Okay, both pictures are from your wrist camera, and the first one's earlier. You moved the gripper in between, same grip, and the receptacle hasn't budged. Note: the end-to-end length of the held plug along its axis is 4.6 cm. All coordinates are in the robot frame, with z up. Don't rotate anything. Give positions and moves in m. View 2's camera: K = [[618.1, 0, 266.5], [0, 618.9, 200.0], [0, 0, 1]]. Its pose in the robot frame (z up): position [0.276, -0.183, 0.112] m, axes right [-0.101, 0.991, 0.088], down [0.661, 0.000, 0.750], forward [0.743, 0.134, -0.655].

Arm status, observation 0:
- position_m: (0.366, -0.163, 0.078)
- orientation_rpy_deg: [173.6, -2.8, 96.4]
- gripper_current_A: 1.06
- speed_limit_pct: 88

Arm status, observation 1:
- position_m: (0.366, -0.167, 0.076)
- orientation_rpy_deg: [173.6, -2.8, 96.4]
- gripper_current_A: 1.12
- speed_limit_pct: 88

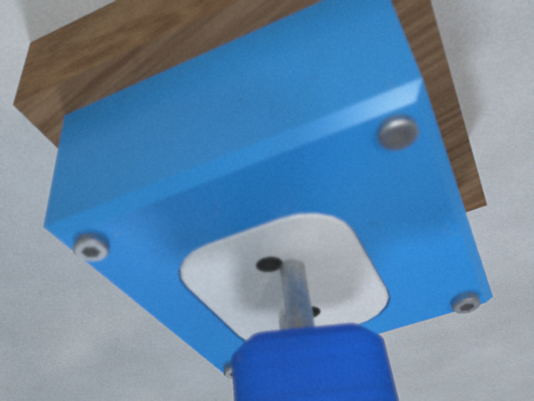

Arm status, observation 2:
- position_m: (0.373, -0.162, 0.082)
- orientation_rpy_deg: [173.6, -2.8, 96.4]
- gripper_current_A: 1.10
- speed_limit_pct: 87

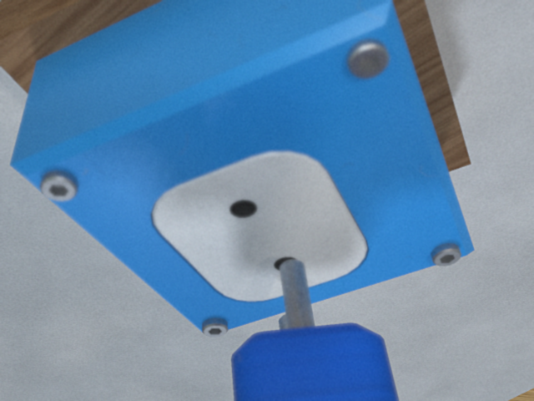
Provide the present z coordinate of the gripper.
0.082 m
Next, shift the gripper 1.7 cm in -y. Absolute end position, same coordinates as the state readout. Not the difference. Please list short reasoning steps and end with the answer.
Now at (0.373, -0.162, 0.082)
Move by (0.000, -0.017, 0.000)
x: 0.373 + 0.000 = 0.373
y: -0.162 - 0.017 = -0.179
z: 0.082 + 0.000 = 0.082
=> (0.373, -0.179, 0.082)
